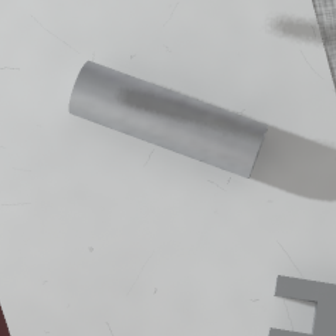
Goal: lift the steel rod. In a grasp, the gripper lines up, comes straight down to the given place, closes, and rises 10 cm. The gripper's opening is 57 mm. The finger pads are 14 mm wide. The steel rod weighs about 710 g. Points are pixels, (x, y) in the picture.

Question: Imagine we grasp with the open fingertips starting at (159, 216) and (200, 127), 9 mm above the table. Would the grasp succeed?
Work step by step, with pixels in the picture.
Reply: Way in: a finger hits the steel rod at (210, 122).
Answer: No
